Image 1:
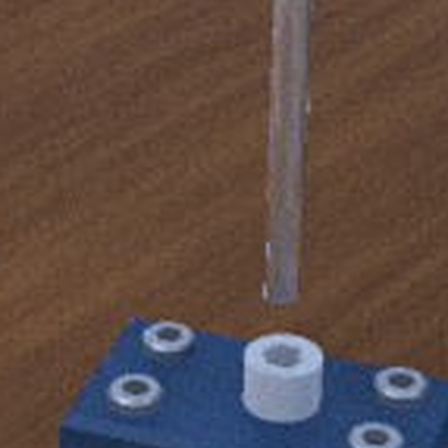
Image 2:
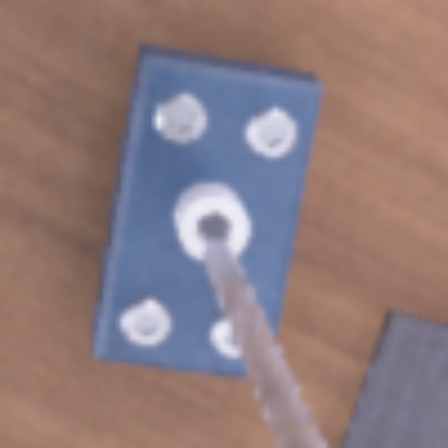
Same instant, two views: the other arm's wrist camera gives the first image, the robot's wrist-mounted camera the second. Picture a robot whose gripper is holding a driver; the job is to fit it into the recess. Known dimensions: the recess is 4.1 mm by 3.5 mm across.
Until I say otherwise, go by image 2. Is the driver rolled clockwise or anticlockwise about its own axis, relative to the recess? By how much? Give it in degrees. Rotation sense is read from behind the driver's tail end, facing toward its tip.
Hard to tell from this view: somewhere between 26° clockwise and 8° anticlockwise. I'd look again from closer, or from another side.
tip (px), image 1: (280, 297)
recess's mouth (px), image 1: (283, 355)
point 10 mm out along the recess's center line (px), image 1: (288, 259)
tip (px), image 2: (217, 252)
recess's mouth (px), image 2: (214, 229)
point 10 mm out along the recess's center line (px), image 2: (226, 261)
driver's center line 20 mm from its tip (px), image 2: (248, 326)
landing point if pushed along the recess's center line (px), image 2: (210, 234)
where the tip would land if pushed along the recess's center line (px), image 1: (278, 352)
